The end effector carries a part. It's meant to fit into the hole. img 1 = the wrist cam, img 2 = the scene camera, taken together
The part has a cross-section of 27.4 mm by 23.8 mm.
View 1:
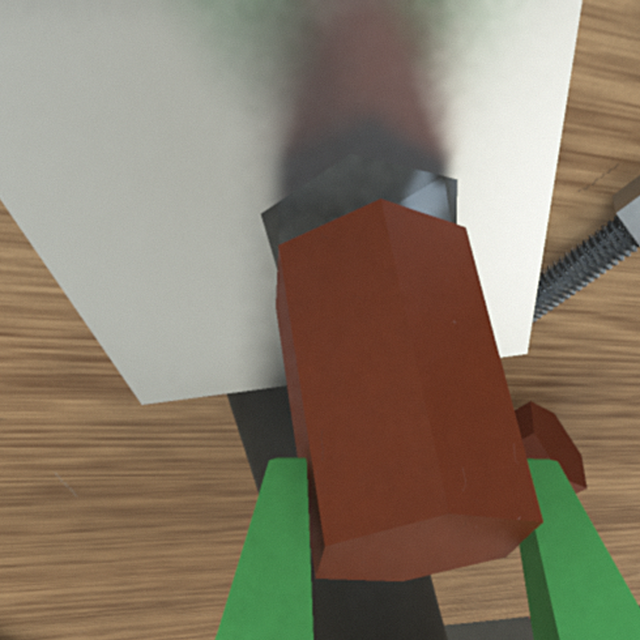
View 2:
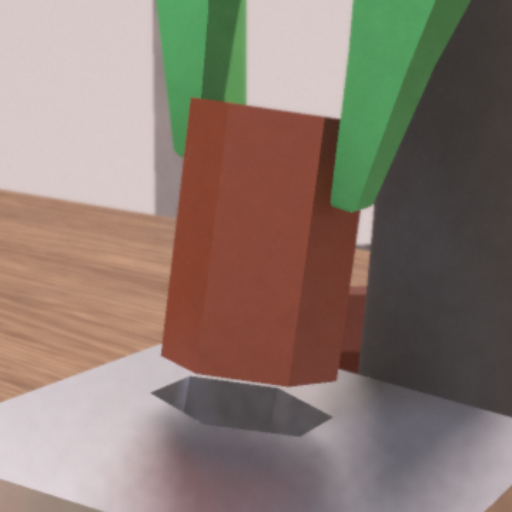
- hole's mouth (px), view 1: (362,235)
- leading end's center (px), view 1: (365,269)
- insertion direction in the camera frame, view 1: [-0.02, -0.90, 0.43]
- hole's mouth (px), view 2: (242,405)
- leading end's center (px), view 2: (248,368)
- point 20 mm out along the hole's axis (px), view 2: (264,280)
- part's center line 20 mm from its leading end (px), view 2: (265,239)
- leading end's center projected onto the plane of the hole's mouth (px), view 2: (242,405)
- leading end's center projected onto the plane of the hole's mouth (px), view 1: (362,234)
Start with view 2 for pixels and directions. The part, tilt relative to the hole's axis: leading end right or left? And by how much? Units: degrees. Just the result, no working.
2.6 deg right
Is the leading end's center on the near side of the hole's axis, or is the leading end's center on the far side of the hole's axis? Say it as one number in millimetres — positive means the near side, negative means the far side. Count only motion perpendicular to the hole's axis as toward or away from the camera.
0.2
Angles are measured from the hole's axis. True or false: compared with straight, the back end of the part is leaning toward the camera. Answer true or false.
false
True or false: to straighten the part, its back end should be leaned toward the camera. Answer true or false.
true
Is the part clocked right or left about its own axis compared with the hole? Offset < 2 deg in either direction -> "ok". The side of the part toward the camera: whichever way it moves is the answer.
left
